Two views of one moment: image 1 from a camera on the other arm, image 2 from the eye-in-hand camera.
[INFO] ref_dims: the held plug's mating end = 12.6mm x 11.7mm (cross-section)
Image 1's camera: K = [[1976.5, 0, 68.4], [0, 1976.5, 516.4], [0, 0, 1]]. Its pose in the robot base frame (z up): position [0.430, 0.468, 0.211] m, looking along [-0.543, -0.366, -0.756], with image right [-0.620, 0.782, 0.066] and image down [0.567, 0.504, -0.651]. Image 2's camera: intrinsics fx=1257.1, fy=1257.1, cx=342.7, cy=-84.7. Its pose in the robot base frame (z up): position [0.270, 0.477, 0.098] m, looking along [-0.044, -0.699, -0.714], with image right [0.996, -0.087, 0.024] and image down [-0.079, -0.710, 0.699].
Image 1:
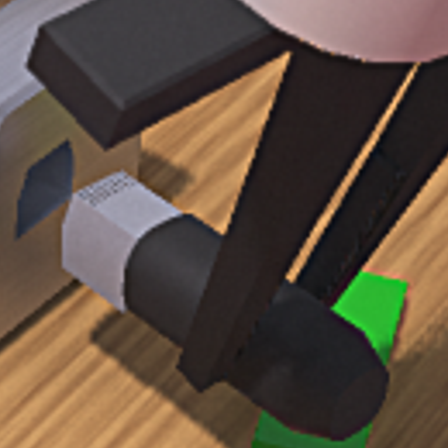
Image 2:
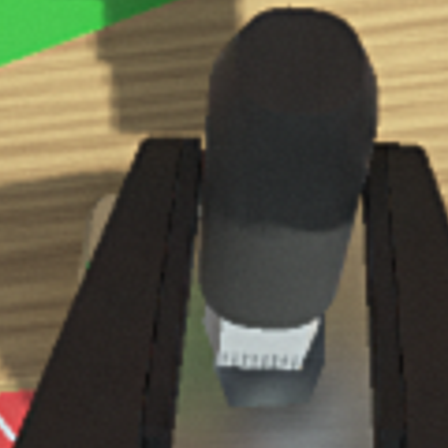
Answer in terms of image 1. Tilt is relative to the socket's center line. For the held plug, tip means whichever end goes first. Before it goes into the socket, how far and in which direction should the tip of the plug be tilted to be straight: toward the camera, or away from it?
11° toward the camera
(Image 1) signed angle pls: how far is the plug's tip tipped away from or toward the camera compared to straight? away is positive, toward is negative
+11°
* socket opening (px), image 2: (270, 354)
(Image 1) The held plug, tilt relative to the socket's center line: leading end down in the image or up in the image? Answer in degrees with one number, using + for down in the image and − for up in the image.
-5
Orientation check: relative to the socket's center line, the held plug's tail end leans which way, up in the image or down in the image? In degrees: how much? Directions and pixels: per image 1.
down, 5 deg
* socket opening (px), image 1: (46, 186)
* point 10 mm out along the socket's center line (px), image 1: (101, 218)
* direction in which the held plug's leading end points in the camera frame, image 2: [-0.11, 0.65, 0.75]
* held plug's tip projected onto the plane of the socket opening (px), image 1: (45, 187)
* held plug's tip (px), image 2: (260, 317)
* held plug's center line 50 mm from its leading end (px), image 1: (350, 397)
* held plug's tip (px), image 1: (94, 215)
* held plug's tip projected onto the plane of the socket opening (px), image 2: (271, 354)
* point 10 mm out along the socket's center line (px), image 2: (258, 313)
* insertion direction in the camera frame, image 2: [0.09, 0.71, 0.70]
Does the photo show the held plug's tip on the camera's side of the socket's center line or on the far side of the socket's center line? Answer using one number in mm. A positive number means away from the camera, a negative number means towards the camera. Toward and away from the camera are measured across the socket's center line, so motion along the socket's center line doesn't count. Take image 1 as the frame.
0.0
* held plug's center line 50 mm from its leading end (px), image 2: (298, 70)
